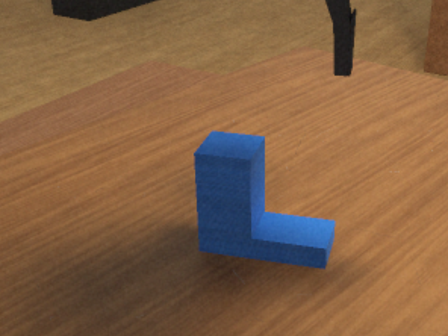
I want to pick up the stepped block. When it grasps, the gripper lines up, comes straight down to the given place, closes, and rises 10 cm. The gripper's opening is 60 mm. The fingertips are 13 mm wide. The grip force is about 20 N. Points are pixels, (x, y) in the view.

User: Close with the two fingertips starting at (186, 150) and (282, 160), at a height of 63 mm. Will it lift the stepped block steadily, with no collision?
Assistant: Yes.
